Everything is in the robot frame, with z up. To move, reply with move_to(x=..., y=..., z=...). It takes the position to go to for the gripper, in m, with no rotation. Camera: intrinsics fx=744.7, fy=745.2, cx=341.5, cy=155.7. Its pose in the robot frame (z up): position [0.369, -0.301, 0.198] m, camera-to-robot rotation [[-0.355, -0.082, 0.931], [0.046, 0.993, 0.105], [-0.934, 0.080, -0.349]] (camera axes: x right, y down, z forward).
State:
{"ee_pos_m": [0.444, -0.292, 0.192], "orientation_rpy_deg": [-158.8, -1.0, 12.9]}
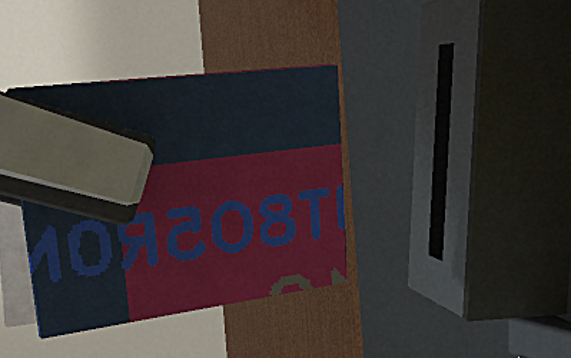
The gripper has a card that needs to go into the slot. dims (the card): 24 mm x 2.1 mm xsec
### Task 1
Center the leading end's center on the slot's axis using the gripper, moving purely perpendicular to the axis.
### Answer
move_to(x=0.447, y=-0.294, z=0.192)
